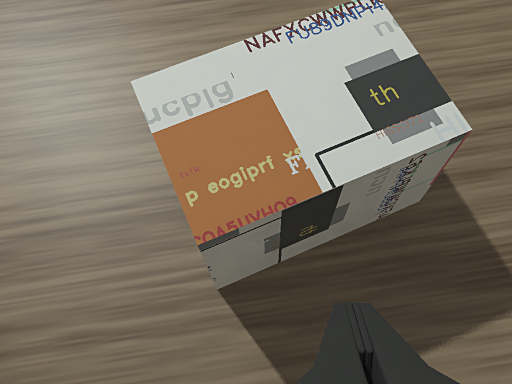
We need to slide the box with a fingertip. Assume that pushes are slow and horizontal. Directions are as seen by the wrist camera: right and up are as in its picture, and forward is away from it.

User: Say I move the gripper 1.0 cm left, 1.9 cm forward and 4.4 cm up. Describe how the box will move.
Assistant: It slides along with almost no turn.

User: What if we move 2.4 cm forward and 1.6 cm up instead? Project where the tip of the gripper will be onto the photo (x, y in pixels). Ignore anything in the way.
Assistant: [336, 252]

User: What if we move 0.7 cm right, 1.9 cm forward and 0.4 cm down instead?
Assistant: [362, 319]

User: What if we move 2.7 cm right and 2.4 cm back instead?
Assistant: [490, 349]

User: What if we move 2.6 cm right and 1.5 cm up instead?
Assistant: [444, 268]
